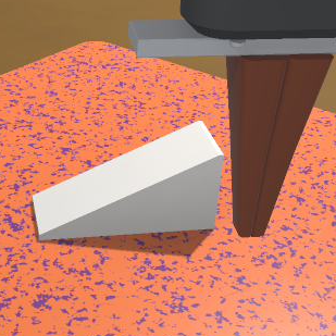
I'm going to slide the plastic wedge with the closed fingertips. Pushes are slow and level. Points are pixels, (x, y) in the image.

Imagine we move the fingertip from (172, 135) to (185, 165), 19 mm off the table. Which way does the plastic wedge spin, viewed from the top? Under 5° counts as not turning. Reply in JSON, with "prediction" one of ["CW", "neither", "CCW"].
{"prediction": "CW"}
